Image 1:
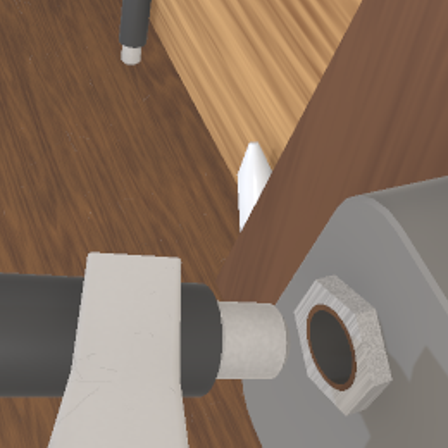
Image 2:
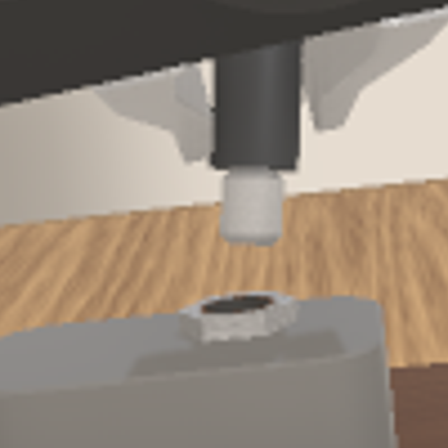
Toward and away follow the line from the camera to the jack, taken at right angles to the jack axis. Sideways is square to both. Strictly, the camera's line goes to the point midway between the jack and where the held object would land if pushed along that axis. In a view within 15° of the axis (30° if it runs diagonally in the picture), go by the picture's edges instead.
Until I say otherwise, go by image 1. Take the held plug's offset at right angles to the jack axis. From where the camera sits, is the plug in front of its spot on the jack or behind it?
in front

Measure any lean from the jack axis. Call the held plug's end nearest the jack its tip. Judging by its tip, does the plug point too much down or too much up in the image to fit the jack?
down

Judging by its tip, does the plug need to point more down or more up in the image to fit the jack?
up

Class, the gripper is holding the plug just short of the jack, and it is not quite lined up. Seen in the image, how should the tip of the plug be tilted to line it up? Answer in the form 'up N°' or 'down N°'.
up 14°

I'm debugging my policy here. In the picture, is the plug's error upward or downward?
Upward

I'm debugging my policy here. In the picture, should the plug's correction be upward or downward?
Downward
